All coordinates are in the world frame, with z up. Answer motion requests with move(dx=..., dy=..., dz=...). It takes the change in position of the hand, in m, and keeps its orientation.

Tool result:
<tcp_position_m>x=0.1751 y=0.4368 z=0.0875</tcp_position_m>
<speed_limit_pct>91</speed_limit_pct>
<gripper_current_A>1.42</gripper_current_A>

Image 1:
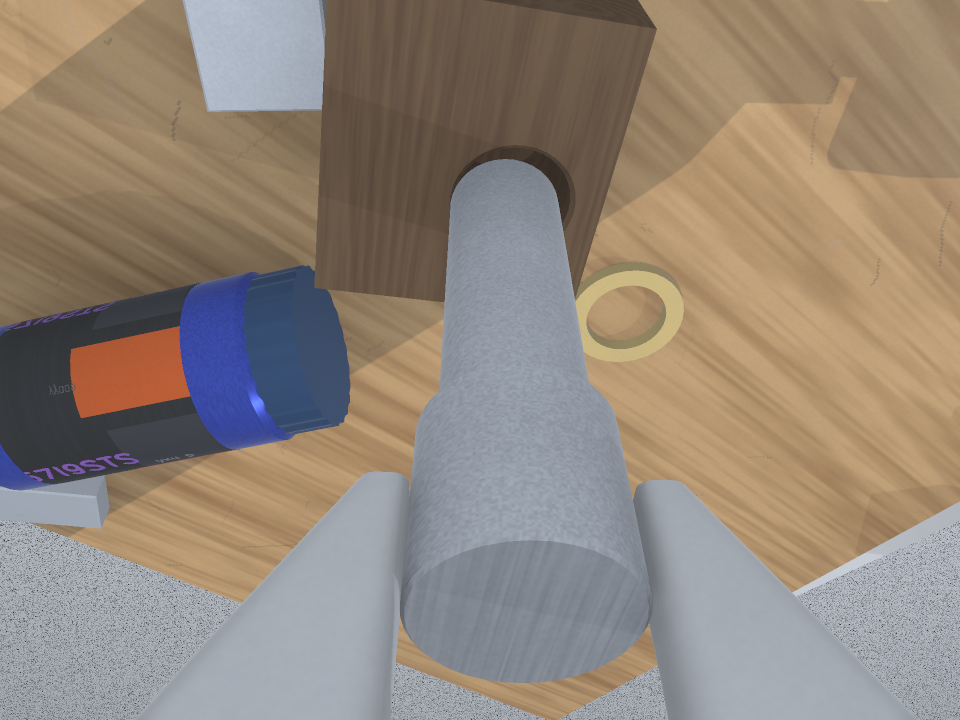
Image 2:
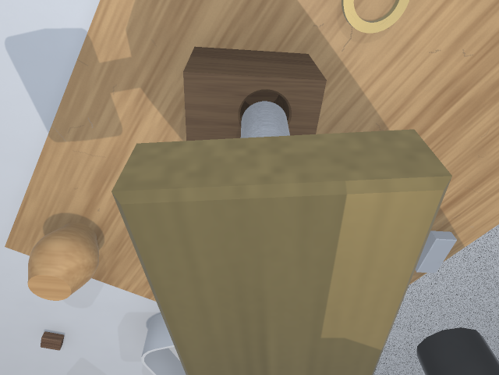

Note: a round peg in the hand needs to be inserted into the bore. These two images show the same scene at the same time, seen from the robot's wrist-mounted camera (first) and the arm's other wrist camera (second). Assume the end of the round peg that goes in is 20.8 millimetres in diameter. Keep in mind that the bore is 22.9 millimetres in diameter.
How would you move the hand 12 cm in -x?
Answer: move(dx=-0.1200, dy=0.0000, dz=0.0000)
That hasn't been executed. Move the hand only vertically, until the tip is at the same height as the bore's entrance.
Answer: move(dx=0.0000, dy=0.0000, dz=-0.0033)
